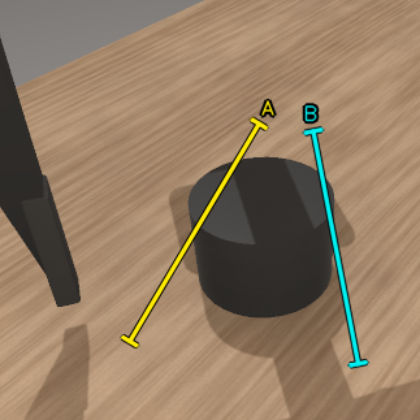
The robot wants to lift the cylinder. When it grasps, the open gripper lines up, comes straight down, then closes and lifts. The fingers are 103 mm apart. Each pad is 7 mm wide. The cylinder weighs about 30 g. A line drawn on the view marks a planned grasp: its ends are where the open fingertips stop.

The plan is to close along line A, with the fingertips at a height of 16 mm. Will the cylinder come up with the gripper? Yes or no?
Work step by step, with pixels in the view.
Open fingertips: (129, 341) and (259, 123)
Way in: clear.
The fingers overlap it by 11 mm from their tips.
They meet a corner or a slope.
That's too steep for friction to hold.
Answer: No
